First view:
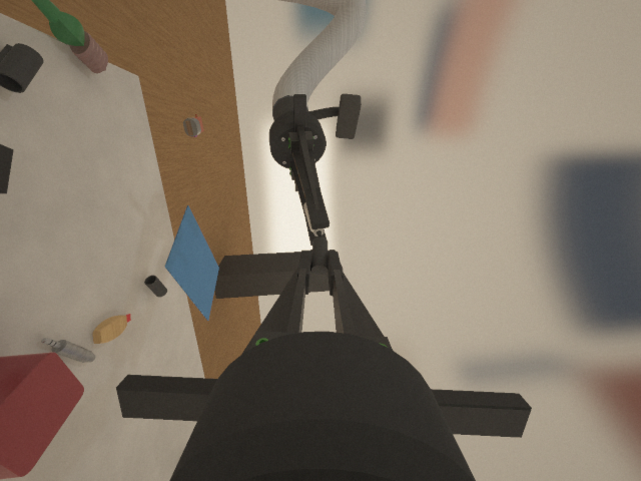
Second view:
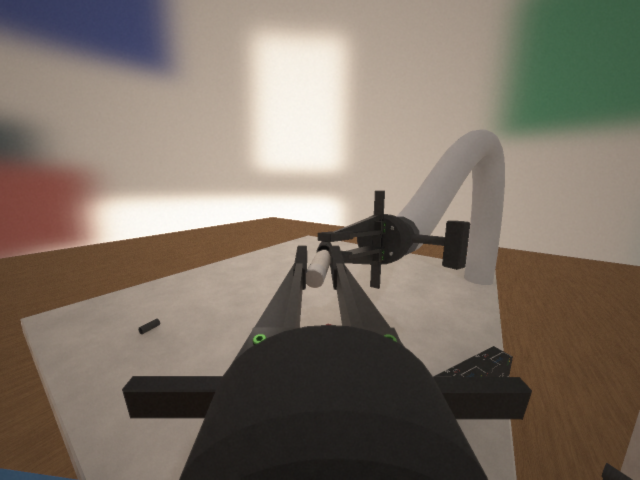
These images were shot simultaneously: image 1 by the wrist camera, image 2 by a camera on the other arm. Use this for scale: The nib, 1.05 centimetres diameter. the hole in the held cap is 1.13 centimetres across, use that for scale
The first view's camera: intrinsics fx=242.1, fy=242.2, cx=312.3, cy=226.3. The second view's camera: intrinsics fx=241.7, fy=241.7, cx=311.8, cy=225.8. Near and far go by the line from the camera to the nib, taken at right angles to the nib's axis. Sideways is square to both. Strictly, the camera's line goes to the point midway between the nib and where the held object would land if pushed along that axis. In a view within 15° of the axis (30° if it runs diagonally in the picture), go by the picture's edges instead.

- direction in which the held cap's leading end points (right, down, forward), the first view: [0.04, -0.74, 0.67]
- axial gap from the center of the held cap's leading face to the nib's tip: 4.3 mm
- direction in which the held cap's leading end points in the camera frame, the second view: [-0.10, 0.06, -0.99]
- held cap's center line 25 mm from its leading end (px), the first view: (319, 265)
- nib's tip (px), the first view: (320, 236)
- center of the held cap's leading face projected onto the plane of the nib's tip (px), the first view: (319, 238)
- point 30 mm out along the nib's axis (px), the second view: (330, 241)
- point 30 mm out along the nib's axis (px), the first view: (327, 261)
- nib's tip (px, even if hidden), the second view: (325, 252)

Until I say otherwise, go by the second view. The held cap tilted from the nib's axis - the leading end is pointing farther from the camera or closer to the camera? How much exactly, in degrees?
closer, 15 degrees

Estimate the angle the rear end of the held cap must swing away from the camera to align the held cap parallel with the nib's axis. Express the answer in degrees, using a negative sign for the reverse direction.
-15
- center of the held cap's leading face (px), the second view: (324, 251)

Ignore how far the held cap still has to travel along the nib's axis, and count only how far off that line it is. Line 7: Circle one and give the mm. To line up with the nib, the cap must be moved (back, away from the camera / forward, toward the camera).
Forward, toward the camera, 1.5 mm
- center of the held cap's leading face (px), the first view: (320, 241)
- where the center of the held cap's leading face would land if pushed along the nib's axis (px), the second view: (323, 253)

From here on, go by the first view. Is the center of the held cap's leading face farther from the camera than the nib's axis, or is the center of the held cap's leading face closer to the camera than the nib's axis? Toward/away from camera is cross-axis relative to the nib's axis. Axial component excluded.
farther
